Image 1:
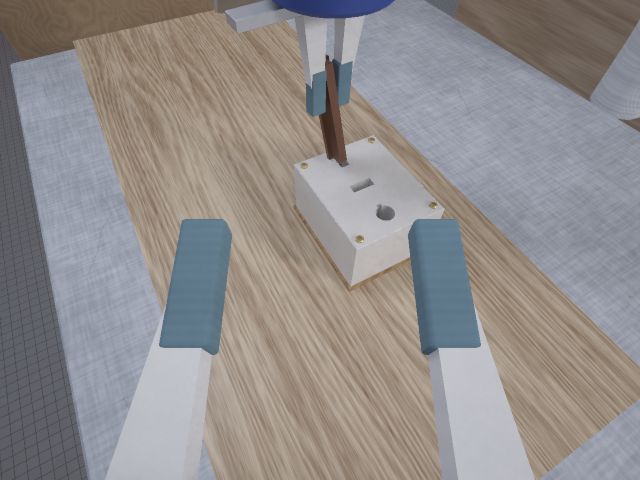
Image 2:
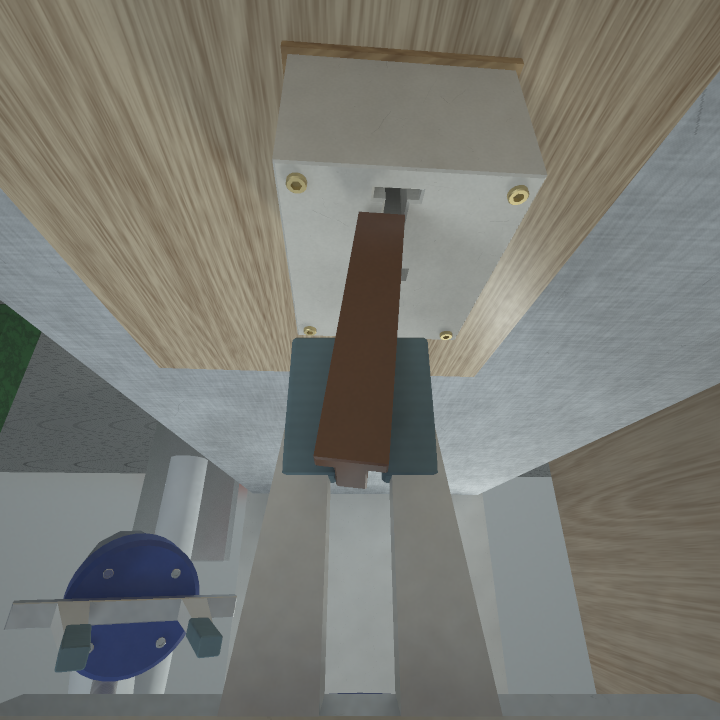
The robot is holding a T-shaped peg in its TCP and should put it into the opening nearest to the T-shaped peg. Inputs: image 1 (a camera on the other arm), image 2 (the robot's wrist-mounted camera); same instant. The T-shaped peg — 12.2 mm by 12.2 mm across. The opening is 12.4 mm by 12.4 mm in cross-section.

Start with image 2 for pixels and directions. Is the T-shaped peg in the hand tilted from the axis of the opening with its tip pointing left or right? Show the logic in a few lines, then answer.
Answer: Tip at (380, 232)
50 mm back along its center line: (362, 384)
If it were straight, that would be at (386, 404)
The difference has a component of 21.0 px left
At about 4.79 px/mm, that's 21.0 / 4.79 = 4.4 mm
Its tail end leans asin(4.4 / 50) = 5° that way, so its tip points right
Answer: Right

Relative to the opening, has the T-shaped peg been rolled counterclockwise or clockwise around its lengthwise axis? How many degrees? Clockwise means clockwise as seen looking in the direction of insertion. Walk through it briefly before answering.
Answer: Across its tip, its midline runs from (358, 230) to (403, 233)
Matched to the opening, that would run from (358, 229) to (402, 235)
So it's rolled about 4° counterclockwise
Answer: Counterclockwise, 4°

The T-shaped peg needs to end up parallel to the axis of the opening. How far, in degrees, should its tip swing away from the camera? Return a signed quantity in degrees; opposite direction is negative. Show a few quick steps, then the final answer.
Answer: If it were straight, the T-shaped peg would be seen about 46° from end-on
It's seen about 36° from end-on
Its tail end leans 46 - 36 = 10° toward the camera, so its tip points away from the camera
Answer: -10
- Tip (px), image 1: (339, 158)
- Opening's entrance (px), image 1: (340, 160)
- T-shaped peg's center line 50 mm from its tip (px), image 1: (327, 91)
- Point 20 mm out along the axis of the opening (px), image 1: (342, 138)
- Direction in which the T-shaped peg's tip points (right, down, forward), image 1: [0.17, 0.64, 0.75]
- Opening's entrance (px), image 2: (395, 208)
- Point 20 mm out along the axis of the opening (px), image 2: (398, 266)
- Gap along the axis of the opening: 5.8 mm
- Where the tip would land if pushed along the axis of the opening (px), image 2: (380, 216)
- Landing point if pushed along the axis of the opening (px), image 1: (338, 164)

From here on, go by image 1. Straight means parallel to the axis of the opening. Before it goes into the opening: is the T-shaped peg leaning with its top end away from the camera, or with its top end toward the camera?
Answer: away

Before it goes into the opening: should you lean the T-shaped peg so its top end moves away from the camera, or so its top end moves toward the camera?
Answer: toward
